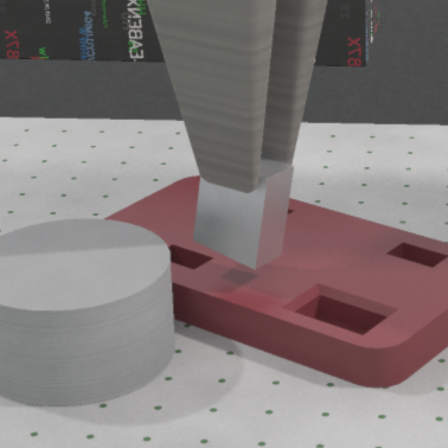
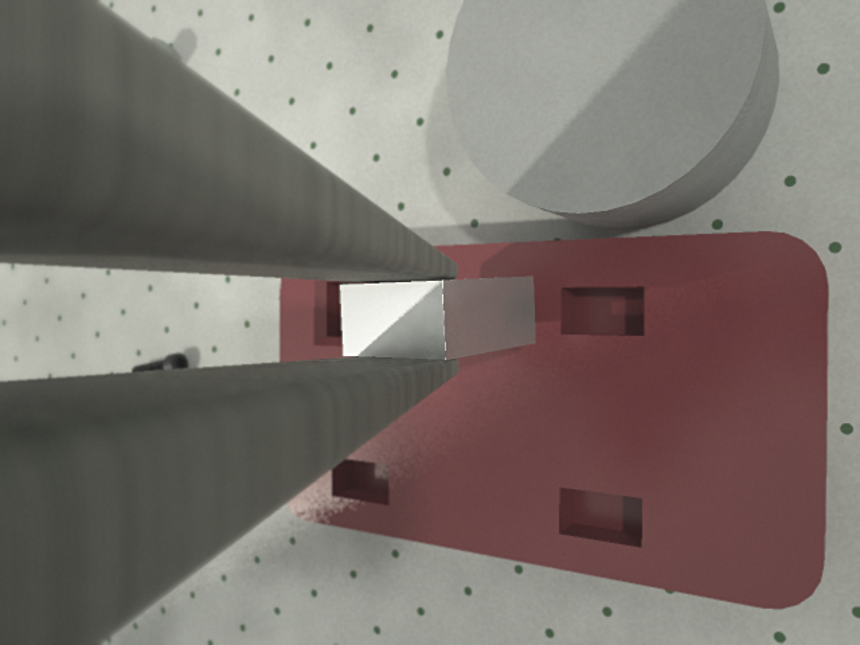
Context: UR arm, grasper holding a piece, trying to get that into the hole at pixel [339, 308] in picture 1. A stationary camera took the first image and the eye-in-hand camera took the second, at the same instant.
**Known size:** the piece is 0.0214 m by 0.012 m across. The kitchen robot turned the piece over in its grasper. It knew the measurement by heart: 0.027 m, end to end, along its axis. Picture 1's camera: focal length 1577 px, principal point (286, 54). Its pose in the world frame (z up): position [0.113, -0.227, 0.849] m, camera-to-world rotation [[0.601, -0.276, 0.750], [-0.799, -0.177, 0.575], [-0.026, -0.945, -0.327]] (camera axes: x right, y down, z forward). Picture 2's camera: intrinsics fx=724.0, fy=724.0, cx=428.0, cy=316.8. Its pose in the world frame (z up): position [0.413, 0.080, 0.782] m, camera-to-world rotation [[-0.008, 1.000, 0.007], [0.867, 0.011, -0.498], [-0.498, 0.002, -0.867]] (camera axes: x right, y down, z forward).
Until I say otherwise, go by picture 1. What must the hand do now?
Swing the piece's tail end 9° left, pivoting on its leading end. Shift the piece 2.70 cm right and 2.09 cm towards the camera. Then guide it straight in.
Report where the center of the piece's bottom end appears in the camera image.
(237, 248)
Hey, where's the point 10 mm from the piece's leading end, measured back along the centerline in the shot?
(241, 215)
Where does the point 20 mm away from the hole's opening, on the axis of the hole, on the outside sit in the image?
(338, 239)
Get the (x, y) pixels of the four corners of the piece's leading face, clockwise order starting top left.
(192, 240), (219, 227), (281, 255), (255, 270)
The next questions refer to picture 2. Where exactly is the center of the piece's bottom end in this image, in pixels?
(484, 310)
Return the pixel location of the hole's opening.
(360, 309)
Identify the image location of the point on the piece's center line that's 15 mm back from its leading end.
(436, 315)
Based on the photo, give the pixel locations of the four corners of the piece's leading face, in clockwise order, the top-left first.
(437, 280), (533, 276), (536, 343), (440, 341)
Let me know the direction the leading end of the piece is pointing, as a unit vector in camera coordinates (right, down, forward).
[0.62, -0.07, 0.79]
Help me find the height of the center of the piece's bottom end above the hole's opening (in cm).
0.82
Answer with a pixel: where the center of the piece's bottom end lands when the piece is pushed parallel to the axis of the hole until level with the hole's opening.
(502, 310)
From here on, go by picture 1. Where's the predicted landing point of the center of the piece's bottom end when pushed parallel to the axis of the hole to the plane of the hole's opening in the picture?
(238, 274)
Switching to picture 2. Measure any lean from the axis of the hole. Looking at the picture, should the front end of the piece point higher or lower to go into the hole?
lower
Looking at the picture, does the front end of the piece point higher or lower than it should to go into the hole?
higher
